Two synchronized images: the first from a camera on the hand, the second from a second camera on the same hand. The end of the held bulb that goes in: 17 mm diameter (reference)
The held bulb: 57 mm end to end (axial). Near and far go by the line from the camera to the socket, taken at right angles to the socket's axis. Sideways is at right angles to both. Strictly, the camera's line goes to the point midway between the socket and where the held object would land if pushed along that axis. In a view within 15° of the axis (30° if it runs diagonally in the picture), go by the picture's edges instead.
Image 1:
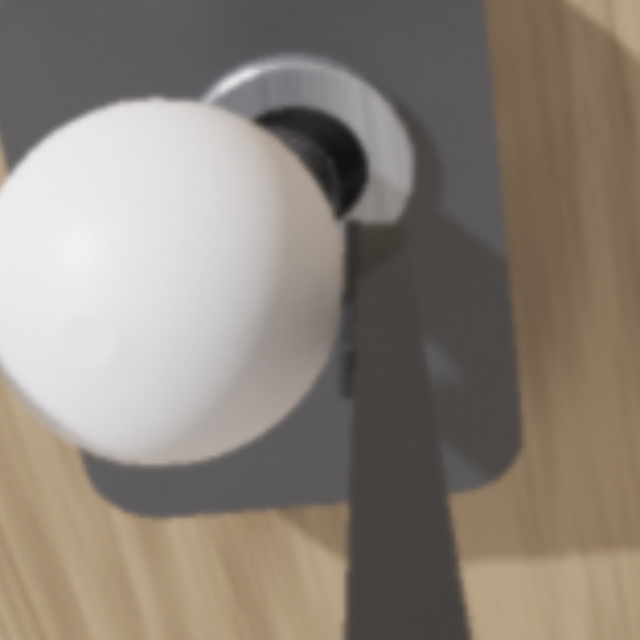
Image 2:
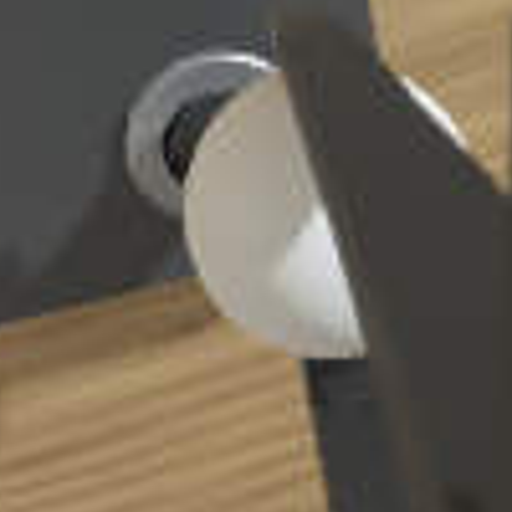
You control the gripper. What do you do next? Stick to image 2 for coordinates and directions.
Tilt the held bulb's tail end 16° left and 11° away from the camera, pivoting on its leading end. Move the held bulb 2 mm away from the camera. Then slide it straight in.
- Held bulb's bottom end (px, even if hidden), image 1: [278, 189]
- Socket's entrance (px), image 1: [298, 169]
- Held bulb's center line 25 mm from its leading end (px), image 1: [209, 243]
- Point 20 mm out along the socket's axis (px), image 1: [288, 249]
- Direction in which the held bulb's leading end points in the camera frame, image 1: [0.23, -0.21, 0.95]
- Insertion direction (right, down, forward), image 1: [0.00, -0.46, 0.89]
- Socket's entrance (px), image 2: [219, 143]
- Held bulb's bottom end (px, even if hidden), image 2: [218, 144]
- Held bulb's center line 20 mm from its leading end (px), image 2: [271, 174]
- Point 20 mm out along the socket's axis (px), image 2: [241, 209]
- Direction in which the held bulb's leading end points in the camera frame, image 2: [-0.19, -0.22, 0.96]
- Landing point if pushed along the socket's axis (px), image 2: [214, 131]
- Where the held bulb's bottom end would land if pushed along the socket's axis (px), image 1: [280, 173]

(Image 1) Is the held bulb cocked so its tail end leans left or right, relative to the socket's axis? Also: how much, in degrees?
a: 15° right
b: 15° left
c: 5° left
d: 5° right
b

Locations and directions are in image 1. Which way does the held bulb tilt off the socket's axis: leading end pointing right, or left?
Right
